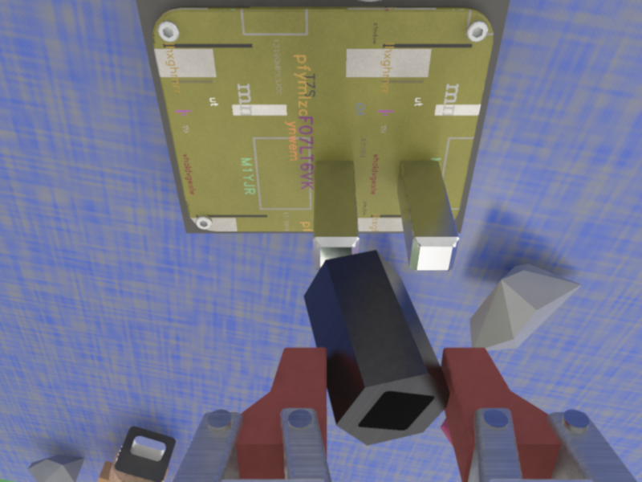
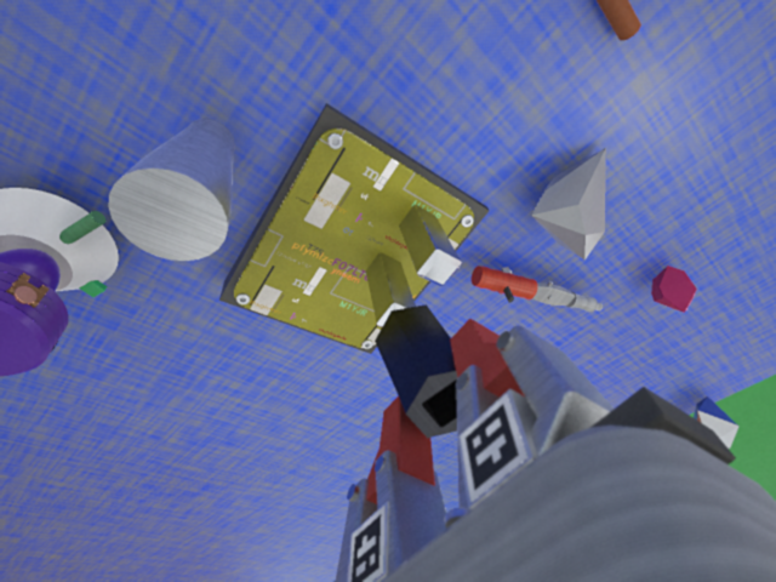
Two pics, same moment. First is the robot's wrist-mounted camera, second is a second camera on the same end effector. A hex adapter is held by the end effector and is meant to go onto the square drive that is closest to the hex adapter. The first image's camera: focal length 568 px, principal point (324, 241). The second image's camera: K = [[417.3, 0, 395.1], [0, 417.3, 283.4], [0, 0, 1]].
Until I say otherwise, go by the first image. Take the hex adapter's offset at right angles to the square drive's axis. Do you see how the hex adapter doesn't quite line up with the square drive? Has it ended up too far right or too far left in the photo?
It's ended up too far right.
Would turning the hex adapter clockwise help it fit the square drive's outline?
No.
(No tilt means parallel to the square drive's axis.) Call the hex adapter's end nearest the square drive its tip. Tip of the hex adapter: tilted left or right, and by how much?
Left by 12°
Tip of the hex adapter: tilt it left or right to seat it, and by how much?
Right by 12°
